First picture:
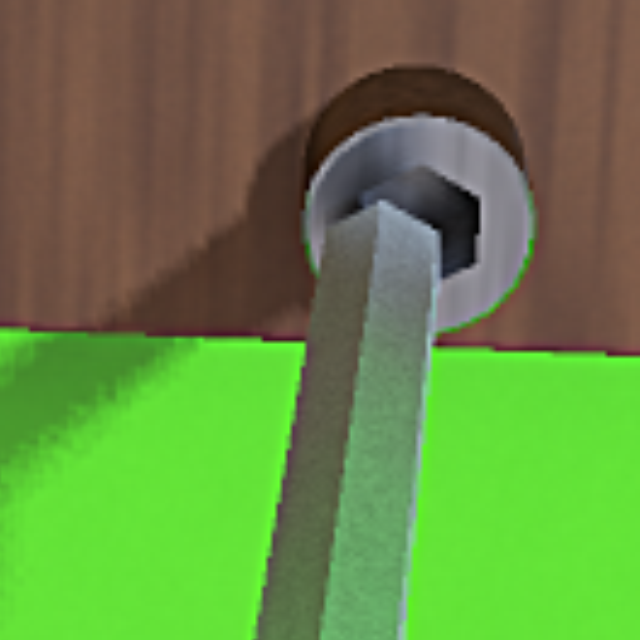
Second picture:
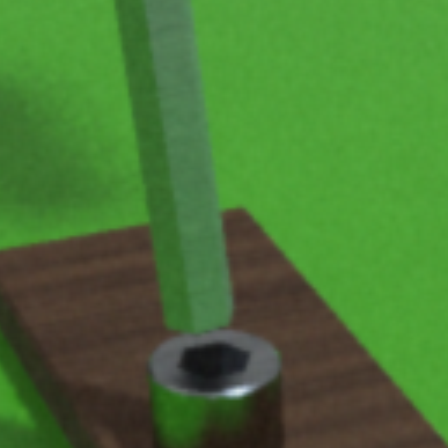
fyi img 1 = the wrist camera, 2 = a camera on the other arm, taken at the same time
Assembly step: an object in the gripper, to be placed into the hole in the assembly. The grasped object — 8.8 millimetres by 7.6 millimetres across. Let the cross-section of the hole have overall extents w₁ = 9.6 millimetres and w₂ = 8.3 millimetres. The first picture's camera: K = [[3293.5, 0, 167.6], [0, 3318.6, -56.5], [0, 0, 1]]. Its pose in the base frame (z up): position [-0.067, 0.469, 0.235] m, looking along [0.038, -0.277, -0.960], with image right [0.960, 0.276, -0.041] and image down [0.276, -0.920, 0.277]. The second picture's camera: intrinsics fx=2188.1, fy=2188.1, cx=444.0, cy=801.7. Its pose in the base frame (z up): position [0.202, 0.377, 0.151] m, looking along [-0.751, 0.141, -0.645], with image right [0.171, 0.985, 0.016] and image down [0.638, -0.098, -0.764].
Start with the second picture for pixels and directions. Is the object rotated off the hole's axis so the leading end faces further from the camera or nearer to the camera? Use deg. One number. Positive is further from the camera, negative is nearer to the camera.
-3
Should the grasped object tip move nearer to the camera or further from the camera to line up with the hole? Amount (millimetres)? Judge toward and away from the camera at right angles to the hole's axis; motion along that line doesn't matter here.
2 mm nearer
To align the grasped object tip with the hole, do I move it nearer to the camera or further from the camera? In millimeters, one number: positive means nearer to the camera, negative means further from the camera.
2
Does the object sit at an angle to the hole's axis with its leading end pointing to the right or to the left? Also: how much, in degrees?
5° right
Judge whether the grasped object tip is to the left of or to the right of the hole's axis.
Left
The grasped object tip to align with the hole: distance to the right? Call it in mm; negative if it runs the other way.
1
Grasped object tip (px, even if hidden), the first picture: (382, 256)
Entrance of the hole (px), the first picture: (419, 228)
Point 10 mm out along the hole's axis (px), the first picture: (424, 283)
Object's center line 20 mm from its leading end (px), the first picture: (364, 390)
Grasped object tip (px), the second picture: (200, 321)
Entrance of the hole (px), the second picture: (214, 360)
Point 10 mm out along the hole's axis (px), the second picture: (209, 284)
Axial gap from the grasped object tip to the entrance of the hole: 4 mm
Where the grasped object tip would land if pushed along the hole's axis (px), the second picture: (202, 351)
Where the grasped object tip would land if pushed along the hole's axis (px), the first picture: (381, 235)
